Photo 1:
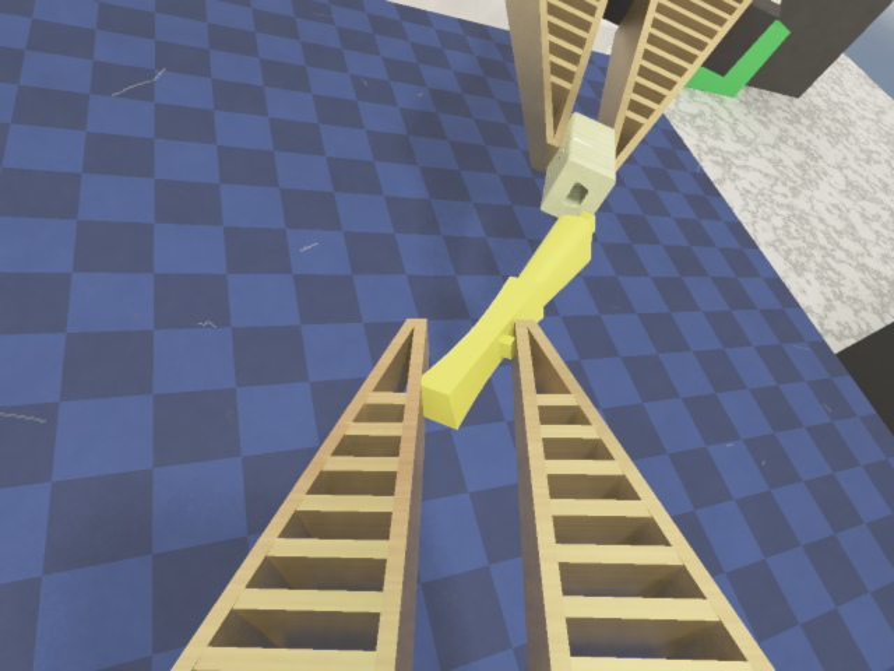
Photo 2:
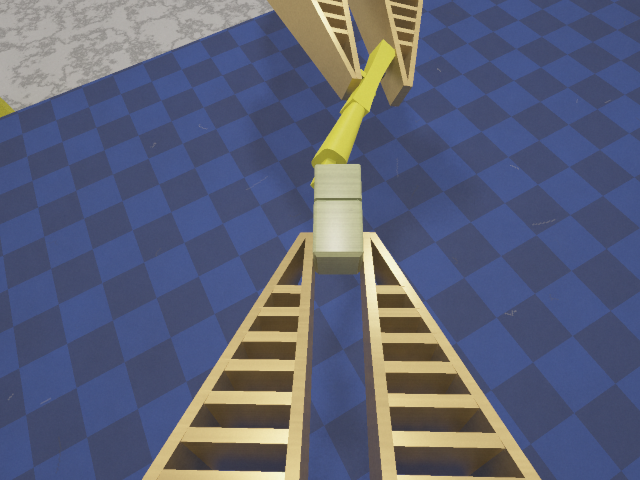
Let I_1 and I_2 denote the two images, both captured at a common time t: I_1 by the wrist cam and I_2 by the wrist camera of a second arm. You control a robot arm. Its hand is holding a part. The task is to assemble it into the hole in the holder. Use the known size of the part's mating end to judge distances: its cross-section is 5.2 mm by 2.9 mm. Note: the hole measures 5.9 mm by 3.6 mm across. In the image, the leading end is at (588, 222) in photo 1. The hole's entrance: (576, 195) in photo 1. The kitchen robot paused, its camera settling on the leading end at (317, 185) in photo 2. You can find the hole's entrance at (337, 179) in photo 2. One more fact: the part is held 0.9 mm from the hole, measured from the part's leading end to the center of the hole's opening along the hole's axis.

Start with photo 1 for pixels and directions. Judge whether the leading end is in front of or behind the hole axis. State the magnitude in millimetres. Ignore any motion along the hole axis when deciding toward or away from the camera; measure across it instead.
6 mm behind
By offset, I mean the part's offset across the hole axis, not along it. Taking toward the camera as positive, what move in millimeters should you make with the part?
6 mm
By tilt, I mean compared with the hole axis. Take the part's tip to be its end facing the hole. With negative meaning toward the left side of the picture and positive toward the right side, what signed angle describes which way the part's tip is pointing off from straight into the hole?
+21°
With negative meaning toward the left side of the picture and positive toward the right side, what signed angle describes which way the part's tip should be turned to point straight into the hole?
-21°
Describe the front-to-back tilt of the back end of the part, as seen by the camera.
Leaning toward the camera
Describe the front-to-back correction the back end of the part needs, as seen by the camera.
Leaning away from the camera
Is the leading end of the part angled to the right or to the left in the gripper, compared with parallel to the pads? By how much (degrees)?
32° right
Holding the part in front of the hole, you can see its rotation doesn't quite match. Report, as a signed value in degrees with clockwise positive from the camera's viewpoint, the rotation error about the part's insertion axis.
-31 degrees
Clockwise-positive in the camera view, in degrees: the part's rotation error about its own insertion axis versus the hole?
-31°
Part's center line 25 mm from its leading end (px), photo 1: (539, 281)
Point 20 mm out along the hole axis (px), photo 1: (572, 251)
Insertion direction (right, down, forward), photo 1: [0.21, -0.72, 0.66]
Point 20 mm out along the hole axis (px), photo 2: (337, 120)
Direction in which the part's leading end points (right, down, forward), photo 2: [-0.37, 0.81, -0.45]
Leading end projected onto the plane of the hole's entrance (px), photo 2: (317, 188)
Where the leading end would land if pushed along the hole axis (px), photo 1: (588, 220)
